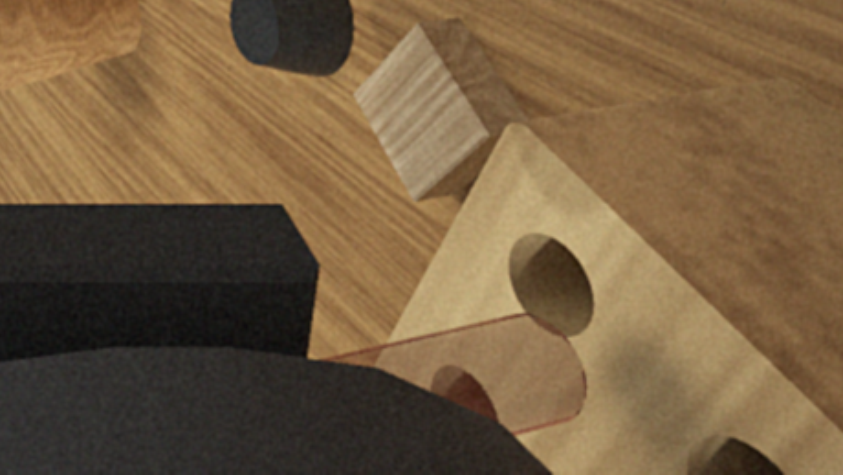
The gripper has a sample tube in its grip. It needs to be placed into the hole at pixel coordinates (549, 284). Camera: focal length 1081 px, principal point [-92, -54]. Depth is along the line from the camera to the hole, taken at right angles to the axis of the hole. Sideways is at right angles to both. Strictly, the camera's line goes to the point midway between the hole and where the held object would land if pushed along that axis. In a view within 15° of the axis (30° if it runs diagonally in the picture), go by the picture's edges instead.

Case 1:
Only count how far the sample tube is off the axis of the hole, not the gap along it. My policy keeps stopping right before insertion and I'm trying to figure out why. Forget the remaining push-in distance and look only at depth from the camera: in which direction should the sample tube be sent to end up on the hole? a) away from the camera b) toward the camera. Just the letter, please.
a
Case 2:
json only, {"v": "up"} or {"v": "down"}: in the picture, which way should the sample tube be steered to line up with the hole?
{"v": "up"}
